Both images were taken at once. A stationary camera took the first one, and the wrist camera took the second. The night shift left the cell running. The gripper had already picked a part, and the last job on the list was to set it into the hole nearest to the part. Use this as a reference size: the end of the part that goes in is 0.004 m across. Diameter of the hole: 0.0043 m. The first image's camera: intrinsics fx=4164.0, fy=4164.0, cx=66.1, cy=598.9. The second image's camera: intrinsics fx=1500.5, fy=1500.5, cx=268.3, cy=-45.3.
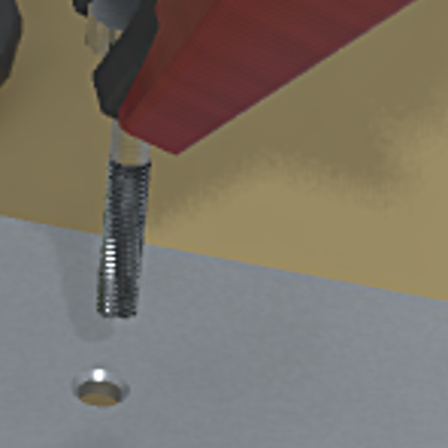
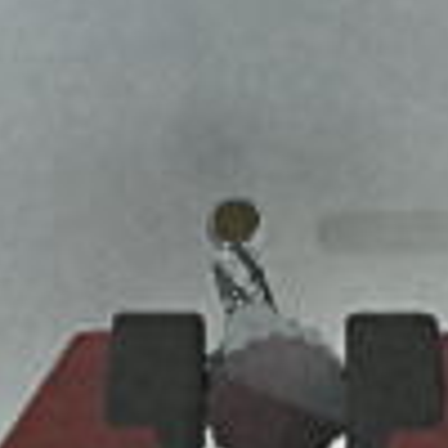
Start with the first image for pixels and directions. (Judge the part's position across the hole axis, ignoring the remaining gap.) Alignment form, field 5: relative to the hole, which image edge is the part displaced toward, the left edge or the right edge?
Right edge
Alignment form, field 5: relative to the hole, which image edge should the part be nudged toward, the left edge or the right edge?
Left edge
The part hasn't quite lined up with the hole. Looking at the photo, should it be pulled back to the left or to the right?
It should be pulled back to the left.
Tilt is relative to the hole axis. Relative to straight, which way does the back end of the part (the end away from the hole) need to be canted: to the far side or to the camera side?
Camera side
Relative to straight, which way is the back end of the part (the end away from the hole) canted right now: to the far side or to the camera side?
Far side
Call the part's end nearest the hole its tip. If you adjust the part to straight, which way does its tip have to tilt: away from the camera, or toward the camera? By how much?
Away from the camera, 6 degrees
